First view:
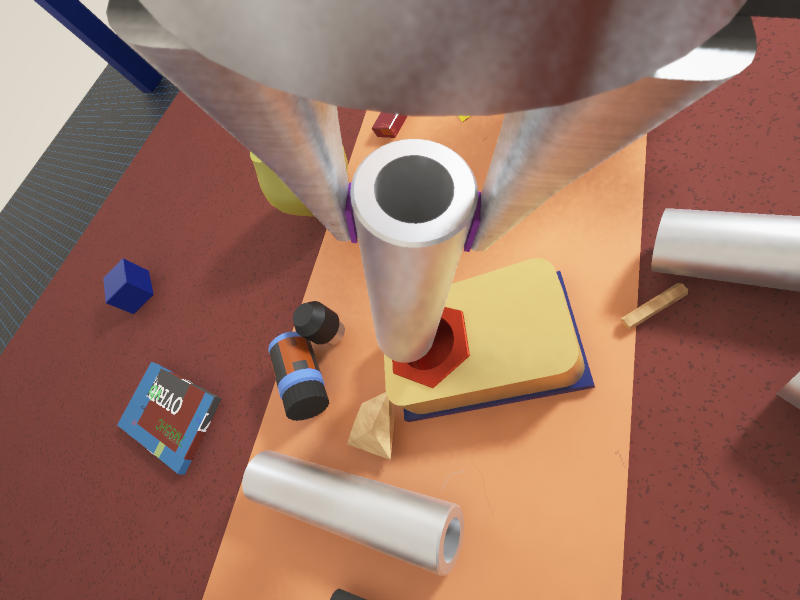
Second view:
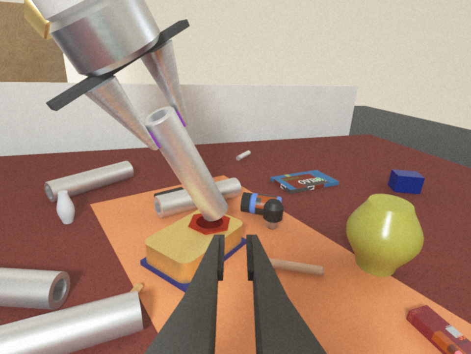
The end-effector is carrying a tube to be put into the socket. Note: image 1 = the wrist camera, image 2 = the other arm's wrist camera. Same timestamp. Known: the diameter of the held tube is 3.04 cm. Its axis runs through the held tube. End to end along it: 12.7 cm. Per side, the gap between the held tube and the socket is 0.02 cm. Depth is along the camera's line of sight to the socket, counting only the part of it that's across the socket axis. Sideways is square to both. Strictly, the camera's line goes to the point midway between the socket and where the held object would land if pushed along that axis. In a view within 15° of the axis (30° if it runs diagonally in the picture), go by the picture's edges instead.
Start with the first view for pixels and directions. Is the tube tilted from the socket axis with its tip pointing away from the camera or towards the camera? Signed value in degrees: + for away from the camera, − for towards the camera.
+26

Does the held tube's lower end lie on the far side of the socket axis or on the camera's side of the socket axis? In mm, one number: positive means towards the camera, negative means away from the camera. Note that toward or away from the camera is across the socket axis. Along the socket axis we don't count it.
-6.4

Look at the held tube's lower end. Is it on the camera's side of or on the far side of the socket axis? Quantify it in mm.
6.4 mm to the far side

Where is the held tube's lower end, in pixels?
(404,333)

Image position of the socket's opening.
(426,342)

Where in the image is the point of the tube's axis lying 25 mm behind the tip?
(405,319)

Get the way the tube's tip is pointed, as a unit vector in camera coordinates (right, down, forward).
[0.01, 0.33, 0.94]

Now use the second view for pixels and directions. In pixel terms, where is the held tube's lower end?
(215,210)

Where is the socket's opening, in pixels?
(209,221)

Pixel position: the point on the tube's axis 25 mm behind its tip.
(206,195)

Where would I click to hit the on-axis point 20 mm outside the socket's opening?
(209,205)

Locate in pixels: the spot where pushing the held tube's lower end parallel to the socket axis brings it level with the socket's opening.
(215,219)

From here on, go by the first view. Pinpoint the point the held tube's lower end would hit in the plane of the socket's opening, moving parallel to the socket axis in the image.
(414,341)
